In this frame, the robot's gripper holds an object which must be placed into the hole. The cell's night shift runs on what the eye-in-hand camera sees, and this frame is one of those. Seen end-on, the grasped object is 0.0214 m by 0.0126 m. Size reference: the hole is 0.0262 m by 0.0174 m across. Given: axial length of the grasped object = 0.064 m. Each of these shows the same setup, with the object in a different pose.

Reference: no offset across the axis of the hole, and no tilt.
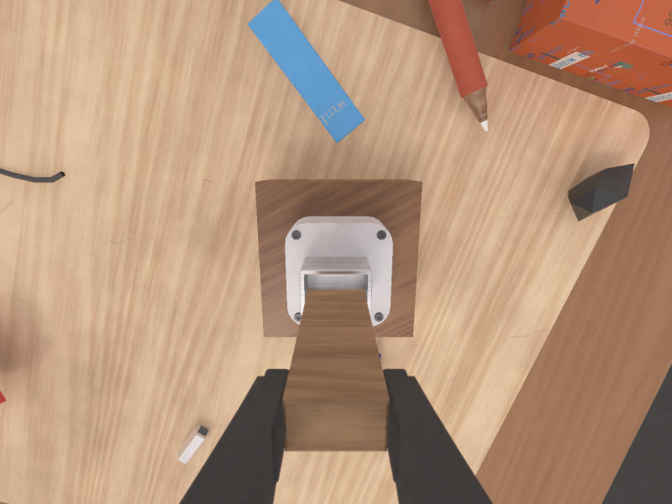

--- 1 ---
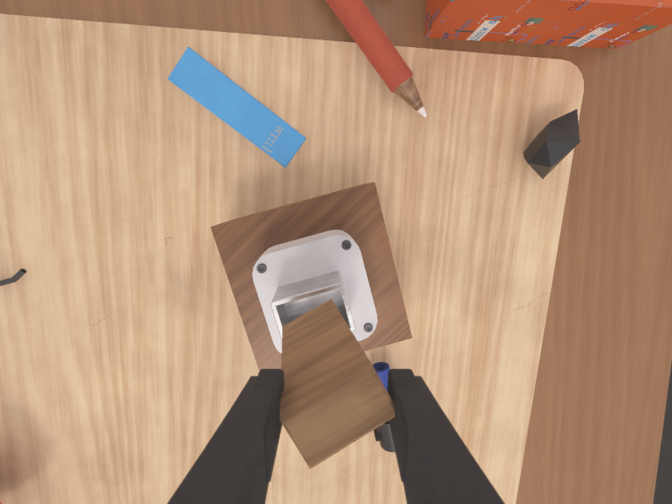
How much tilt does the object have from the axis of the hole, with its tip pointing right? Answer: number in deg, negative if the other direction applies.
-5

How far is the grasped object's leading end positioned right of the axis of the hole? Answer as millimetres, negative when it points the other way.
0

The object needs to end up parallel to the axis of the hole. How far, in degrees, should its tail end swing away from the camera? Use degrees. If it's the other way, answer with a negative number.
+6

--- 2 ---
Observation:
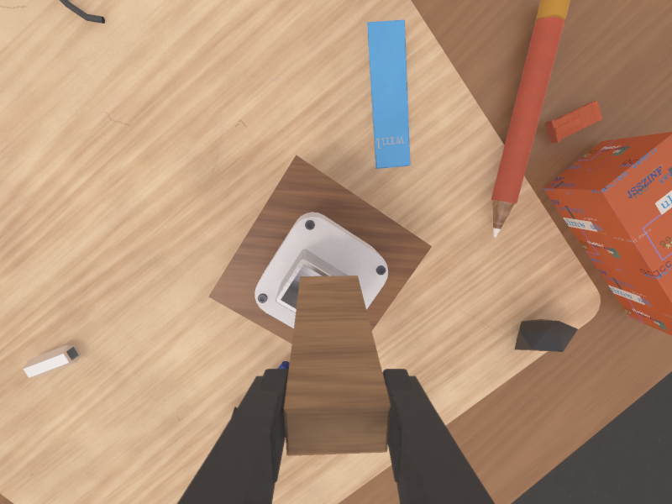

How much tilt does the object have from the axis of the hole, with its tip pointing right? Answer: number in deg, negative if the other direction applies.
+2

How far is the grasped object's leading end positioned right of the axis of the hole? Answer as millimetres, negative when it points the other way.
+4

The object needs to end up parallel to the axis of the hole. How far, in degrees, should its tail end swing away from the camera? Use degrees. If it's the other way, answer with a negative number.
-9

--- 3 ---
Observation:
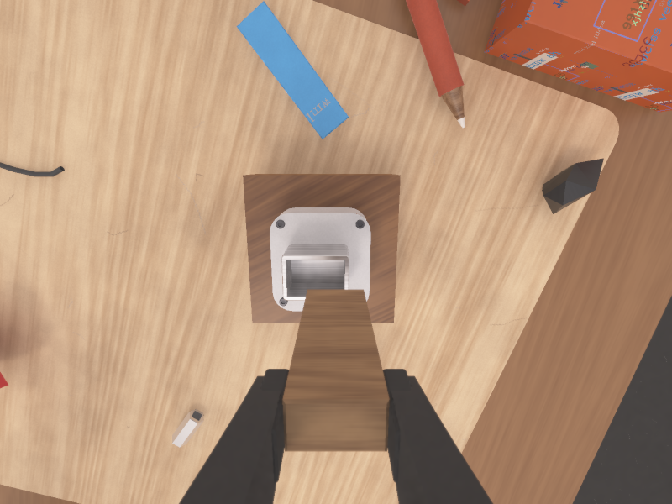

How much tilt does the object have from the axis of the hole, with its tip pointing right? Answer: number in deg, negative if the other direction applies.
0

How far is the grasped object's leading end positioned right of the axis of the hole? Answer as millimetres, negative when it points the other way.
+9

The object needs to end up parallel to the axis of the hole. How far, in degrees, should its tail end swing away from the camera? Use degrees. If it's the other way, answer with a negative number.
0

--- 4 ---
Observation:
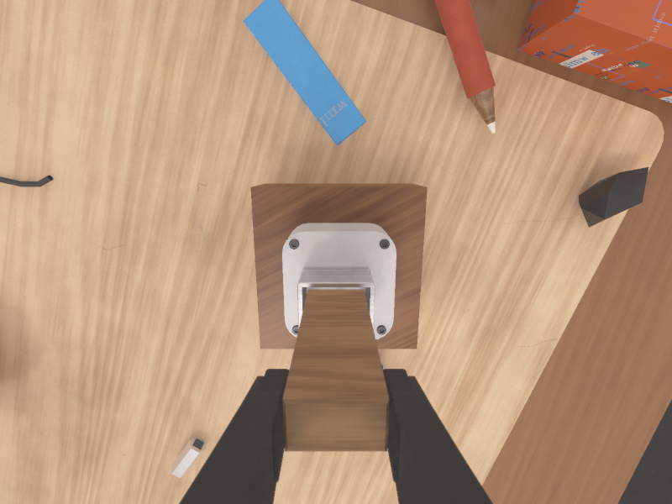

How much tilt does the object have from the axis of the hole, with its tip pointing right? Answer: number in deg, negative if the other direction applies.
0

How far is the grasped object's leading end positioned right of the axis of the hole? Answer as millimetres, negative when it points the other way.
0

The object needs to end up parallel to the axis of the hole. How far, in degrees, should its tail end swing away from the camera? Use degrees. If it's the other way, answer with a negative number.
0

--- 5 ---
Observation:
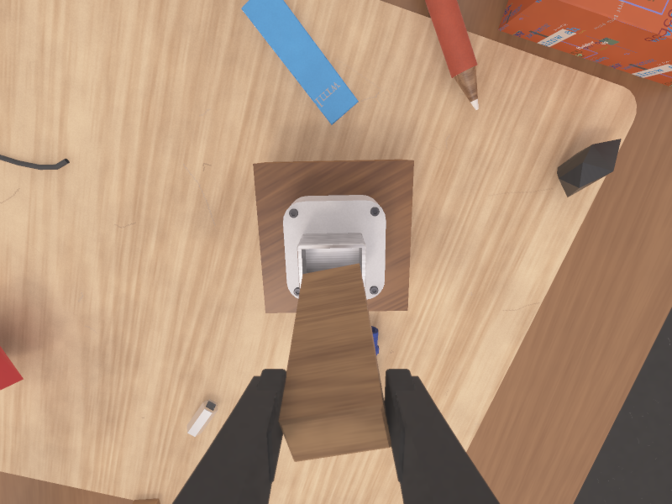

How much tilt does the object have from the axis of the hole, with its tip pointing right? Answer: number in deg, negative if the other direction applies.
-1

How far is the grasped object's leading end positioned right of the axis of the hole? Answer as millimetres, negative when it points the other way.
+1

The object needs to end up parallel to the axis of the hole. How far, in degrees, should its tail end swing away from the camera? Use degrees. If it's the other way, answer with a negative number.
-8

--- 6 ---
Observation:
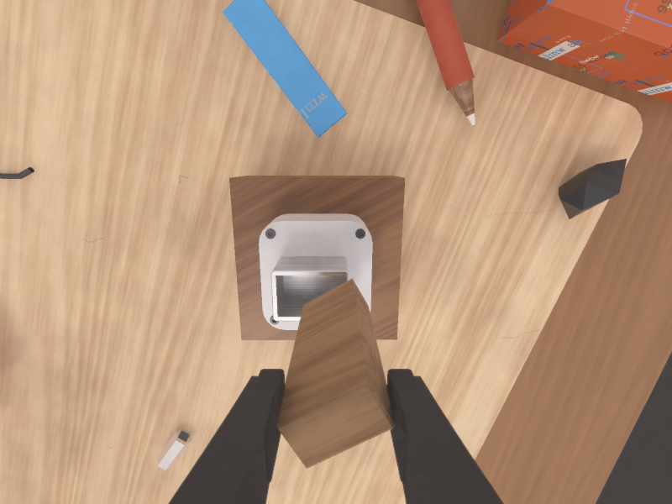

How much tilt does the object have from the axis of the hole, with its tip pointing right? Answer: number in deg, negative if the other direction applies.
0

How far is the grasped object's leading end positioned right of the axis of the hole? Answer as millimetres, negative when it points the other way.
+10

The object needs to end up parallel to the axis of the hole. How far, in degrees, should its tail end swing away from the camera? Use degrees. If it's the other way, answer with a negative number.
0

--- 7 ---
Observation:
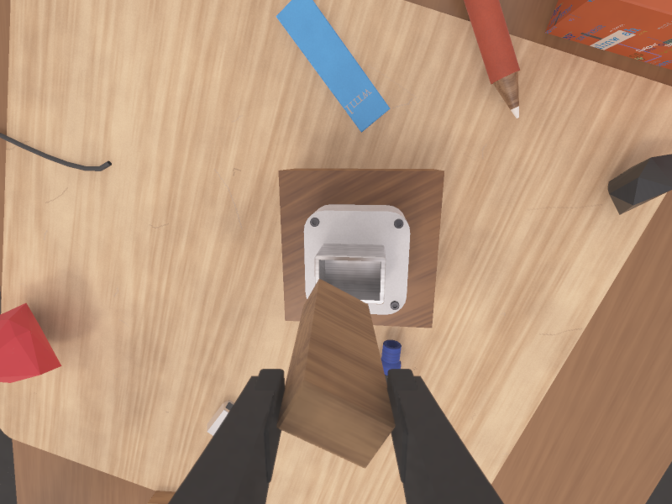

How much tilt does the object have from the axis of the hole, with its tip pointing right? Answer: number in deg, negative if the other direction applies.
-6

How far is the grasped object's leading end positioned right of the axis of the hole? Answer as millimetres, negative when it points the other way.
-3

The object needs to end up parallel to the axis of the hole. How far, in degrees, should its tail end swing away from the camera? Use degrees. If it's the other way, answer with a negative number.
+3
